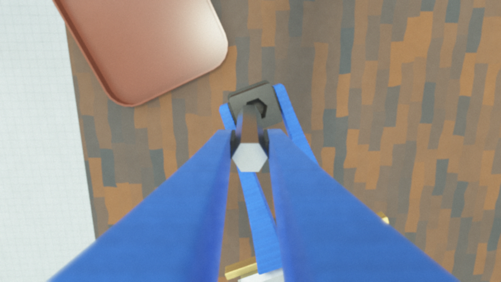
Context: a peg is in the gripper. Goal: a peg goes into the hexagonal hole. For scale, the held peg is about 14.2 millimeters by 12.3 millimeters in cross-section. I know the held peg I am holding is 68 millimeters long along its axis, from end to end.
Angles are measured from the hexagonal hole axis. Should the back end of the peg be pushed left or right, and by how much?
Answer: Right, 2°
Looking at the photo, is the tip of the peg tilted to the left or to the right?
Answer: To the right.
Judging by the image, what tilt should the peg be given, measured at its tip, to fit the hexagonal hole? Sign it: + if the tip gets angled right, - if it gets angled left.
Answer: -2°
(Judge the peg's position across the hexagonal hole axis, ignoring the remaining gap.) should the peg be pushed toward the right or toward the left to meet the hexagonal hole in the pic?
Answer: toward the right
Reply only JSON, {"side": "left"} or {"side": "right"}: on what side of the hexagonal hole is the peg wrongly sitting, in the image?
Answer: {"side": "left"}
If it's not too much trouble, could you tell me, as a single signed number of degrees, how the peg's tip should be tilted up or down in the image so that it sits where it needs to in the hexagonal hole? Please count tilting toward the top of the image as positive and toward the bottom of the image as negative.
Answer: -6°
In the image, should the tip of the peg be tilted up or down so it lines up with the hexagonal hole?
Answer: down
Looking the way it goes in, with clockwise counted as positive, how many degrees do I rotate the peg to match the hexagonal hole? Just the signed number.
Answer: -20
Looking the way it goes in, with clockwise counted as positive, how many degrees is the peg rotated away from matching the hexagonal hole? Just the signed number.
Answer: +20
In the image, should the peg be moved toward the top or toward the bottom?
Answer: Top
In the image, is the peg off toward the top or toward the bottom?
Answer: Bottom
